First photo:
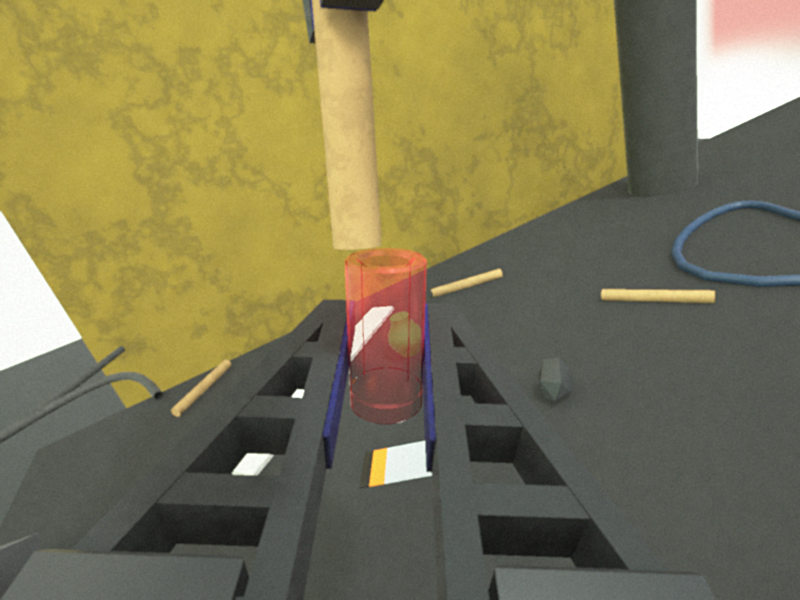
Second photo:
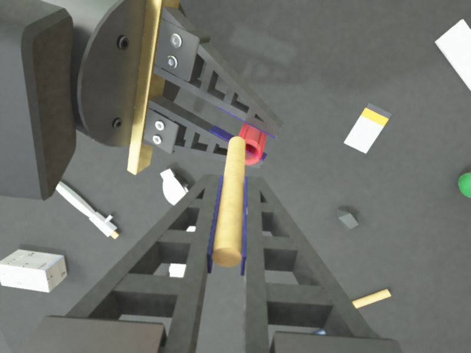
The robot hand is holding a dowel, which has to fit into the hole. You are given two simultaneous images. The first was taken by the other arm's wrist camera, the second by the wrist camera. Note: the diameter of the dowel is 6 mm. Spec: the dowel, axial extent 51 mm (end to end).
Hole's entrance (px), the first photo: (385, 257)
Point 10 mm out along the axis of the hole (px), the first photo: (385, 183)
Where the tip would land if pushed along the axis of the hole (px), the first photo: (358, 268)
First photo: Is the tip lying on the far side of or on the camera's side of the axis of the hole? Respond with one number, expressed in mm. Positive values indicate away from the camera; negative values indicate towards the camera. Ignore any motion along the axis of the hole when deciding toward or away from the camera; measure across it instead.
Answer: -4.7
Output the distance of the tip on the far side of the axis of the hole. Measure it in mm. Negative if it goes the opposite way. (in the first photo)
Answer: -4.7
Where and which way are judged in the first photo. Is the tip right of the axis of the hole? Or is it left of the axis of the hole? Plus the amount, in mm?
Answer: Left, 3.6 mm
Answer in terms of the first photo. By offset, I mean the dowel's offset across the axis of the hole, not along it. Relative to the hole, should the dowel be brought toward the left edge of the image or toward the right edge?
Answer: It should be brought toward the right edge.
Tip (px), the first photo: (357, 246)
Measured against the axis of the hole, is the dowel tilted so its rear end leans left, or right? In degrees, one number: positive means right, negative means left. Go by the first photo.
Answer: -2.7
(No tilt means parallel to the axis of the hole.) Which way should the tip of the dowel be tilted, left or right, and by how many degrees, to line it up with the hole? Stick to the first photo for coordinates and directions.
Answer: Left, 2.7 degrees
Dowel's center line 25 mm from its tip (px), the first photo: (341, 20)
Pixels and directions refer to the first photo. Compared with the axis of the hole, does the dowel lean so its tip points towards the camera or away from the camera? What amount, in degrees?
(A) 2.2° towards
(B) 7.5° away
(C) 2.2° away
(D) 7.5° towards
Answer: D
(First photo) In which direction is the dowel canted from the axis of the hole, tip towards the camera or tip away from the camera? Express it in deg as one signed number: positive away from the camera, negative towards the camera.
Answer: -7.5
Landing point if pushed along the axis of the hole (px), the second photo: (238, 140)
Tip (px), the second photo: (237, 144)
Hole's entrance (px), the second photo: (247, 152)
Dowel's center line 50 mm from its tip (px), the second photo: (227, 254)
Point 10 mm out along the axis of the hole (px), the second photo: (243, 166)
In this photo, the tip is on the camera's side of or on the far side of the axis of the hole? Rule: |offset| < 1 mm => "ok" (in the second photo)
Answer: Camera's side
